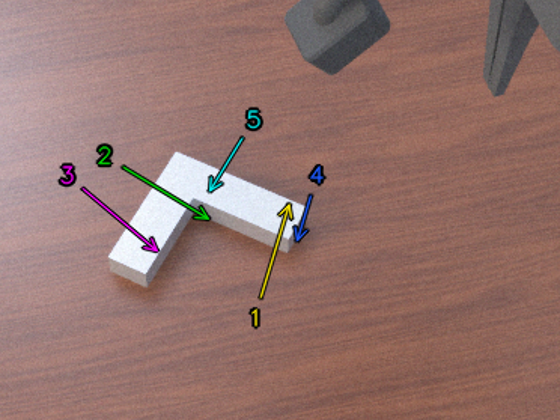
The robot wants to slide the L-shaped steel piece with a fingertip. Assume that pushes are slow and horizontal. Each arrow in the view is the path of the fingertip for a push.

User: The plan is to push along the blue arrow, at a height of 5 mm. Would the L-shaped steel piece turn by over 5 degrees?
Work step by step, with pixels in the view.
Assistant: The push goes from (310, 195) to (297, 240).
In the view, it goes mostly down.
The center of mass is at (199, 214).
The push's line passes right of the center of mass.
Pushing down, right of the center of mass, turns it clockwise.
Answer: Yes
